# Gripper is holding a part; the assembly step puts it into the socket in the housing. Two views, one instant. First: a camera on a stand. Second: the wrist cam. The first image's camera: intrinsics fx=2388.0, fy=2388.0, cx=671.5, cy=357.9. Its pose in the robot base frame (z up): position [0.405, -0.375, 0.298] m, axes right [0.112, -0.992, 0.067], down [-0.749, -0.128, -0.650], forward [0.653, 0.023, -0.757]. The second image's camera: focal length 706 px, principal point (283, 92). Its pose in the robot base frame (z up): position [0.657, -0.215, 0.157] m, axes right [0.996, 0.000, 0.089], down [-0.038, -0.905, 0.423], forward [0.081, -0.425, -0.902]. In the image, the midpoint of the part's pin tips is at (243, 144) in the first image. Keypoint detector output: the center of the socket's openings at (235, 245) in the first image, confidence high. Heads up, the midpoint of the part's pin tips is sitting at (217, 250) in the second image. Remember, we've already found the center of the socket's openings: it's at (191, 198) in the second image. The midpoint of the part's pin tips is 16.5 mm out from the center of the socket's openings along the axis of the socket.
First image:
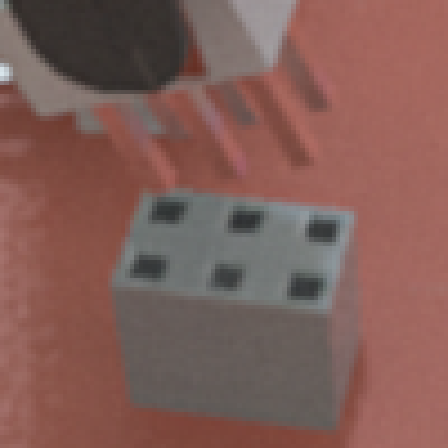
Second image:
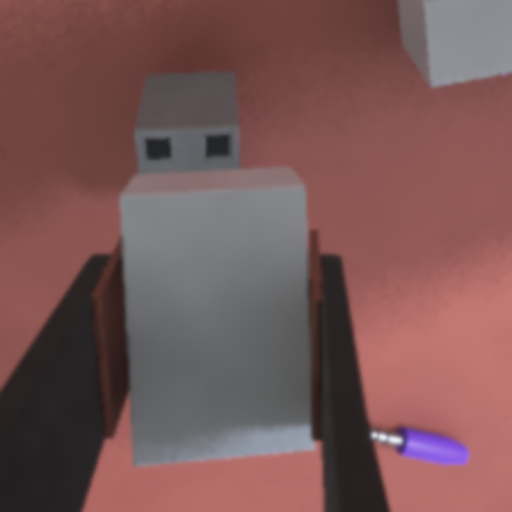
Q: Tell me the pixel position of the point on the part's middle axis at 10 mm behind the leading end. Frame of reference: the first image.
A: (213, 94)

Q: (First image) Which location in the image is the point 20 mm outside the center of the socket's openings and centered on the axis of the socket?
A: (225, 151)

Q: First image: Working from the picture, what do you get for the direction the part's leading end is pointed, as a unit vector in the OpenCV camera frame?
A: [0.33, 0.66, 0.67]

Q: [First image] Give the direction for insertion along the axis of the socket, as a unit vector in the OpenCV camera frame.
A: [-0.07, 0.65, 0.76]

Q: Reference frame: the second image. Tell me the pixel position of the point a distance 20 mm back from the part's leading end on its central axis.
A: (218, 281)

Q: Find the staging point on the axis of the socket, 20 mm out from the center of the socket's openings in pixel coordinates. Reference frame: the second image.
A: (188, 258)

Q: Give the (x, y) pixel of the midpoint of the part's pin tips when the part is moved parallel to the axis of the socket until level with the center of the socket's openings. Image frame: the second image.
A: (216, 202)

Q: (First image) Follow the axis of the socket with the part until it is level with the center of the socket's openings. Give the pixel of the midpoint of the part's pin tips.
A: (251, 221)

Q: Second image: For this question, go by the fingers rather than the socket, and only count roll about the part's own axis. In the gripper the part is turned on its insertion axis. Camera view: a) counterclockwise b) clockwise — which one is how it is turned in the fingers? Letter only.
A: a

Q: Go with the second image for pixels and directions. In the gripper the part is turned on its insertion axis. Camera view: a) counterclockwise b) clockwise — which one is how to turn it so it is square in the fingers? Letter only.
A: b

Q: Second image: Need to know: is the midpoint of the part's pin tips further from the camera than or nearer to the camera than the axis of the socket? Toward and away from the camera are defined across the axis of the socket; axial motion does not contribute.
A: further

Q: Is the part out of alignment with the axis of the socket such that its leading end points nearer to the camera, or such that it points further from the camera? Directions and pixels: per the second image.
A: further

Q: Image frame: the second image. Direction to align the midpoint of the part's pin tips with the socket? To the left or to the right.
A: left

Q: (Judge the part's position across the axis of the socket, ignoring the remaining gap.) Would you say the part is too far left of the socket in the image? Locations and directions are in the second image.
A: No

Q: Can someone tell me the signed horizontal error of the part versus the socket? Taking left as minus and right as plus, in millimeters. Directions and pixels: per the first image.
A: +3 mm
